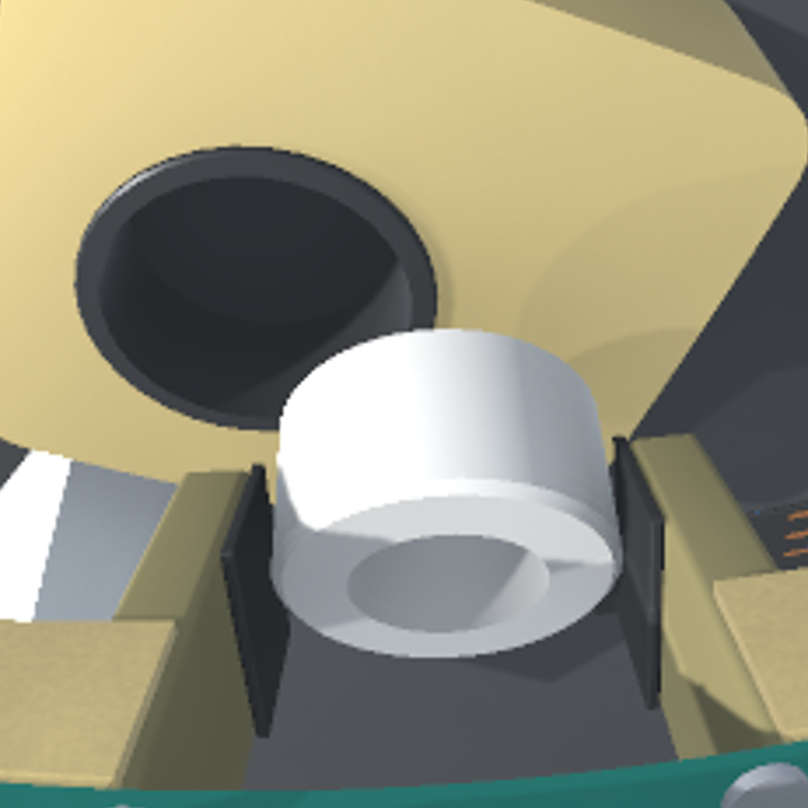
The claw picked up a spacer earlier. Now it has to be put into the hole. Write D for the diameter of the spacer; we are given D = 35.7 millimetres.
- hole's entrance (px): (253, 309)
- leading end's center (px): (440, 438)
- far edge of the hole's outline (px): (258, 417)
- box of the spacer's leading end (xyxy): [281, 329, 596, 523]
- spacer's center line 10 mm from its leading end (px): (444, 512)
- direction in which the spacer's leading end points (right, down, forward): [-0.04, -0.68, 0.73]
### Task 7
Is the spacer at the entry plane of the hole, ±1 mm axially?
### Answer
no
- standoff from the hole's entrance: 11 mm
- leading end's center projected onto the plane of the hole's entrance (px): (435, 369)
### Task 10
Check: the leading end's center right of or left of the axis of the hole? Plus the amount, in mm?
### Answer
22 mm right
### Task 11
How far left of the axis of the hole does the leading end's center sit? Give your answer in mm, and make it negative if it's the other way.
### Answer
-22
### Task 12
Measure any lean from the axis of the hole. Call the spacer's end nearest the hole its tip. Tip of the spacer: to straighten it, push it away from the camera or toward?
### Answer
Away
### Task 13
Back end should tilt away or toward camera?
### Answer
toward
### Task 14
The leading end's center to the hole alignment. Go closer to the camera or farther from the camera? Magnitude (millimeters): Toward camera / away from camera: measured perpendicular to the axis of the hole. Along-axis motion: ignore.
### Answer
9 mm closer
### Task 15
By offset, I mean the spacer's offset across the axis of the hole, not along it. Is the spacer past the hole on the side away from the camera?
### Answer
Yes
